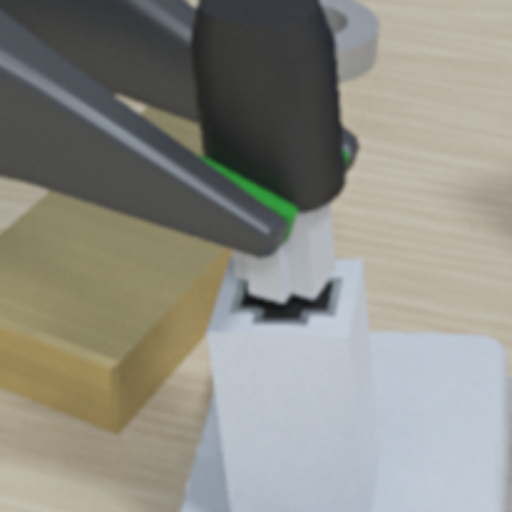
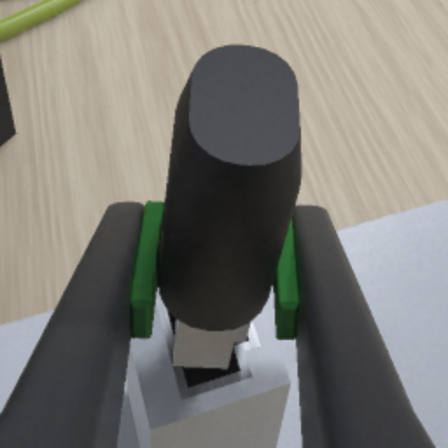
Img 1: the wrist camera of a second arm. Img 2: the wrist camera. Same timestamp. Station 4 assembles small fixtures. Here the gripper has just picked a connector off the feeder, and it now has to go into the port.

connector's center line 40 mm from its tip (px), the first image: (258,12)
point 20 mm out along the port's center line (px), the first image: (272,164)
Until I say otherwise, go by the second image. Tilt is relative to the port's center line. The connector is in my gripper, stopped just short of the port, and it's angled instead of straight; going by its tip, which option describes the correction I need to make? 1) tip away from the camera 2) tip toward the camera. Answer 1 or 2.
1
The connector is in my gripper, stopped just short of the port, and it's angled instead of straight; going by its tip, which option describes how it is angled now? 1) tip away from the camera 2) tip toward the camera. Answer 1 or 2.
2
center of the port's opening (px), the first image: (286,295)
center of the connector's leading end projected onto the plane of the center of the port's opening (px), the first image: (287,295)
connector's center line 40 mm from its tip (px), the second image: (243,112)
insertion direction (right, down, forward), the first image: [0.14, 0.92, 0.38]
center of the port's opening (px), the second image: (201,334)
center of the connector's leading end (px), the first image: (285,274)
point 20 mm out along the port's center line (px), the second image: (205,255)
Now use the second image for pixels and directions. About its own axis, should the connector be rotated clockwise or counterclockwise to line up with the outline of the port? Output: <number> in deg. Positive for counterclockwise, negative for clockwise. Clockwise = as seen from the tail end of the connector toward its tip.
+18.5
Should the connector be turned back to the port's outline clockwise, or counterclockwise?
counterclockwise
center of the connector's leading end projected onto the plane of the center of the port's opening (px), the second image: (201,334)
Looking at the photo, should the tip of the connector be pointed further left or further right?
It should be pointed further right.
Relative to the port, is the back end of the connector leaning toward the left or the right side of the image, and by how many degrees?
Toward the right side, 4.3 degrees
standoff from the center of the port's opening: 3 mm
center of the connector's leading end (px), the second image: (201,322)
